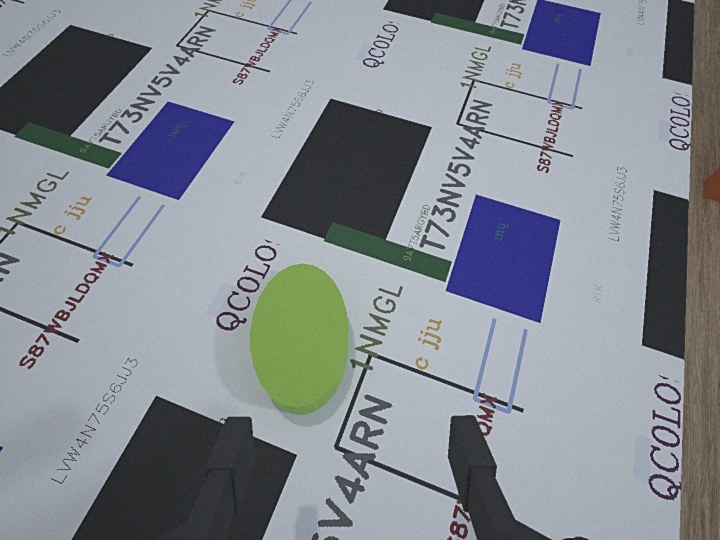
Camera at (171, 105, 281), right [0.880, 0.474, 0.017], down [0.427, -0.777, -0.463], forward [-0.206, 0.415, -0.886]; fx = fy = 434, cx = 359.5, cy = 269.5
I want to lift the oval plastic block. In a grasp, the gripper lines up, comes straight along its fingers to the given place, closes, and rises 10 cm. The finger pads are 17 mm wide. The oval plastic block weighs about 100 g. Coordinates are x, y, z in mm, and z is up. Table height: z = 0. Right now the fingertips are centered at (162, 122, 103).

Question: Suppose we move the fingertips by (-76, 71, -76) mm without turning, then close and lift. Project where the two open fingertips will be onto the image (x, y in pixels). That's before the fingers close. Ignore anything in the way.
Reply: (243, 288) and (360, 288)

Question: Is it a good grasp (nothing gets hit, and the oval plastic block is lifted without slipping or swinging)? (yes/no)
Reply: yes
